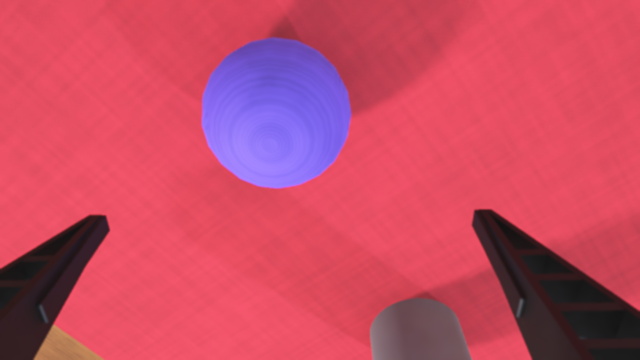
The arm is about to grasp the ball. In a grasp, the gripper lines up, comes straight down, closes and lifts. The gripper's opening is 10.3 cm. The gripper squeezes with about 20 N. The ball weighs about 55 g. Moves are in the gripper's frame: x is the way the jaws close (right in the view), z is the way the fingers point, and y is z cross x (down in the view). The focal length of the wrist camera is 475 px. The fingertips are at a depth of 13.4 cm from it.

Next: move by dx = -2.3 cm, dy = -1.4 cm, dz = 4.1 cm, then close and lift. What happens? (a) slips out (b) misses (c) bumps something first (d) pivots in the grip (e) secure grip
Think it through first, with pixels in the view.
Open fingertips: (80, 122) and (378, 117)
Their height above the table: 4.6 cm
Way in: clear.
The fingers overlap it by 1.0 cm from their tips.
They meet a corner or a slope.
That's too steep for friction to hold.
Answer: a
